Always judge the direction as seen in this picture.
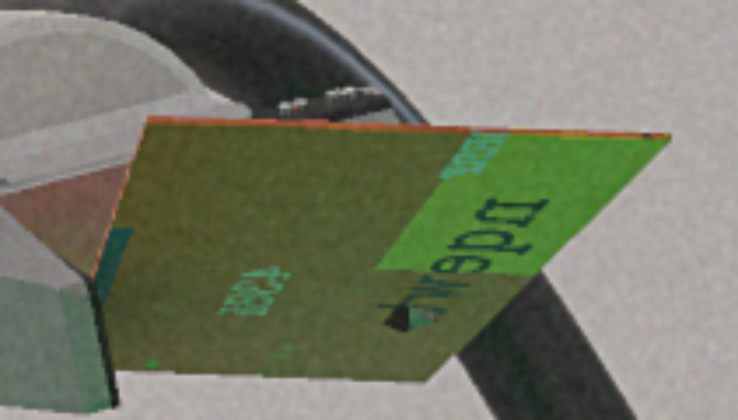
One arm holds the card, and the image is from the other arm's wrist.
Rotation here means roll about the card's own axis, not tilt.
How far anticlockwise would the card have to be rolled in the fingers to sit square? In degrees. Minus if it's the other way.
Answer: +18

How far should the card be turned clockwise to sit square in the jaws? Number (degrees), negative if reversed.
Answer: -18
